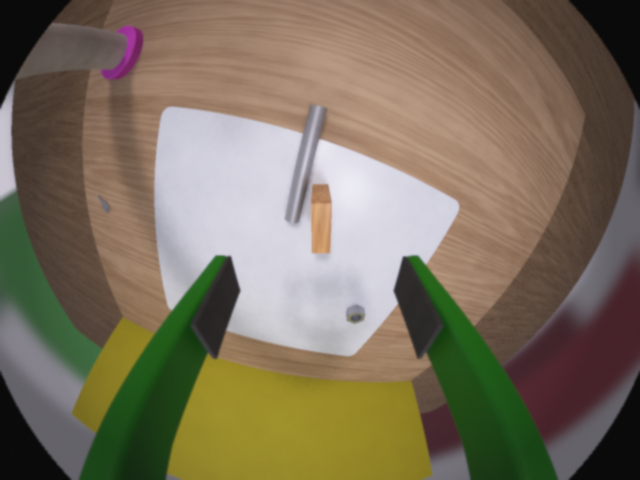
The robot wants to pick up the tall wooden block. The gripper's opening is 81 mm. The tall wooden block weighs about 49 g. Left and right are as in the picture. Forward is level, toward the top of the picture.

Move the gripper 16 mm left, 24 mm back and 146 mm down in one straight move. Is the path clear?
Yes

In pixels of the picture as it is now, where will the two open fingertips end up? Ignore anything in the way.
(268, 209) and (339, 208)

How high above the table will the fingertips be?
36 mm

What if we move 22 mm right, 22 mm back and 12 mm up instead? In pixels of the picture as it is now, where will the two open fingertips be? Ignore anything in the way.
(281, 322) and (430, 315)

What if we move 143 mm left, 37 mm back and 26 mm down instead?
(124, 278) and (186, 287)
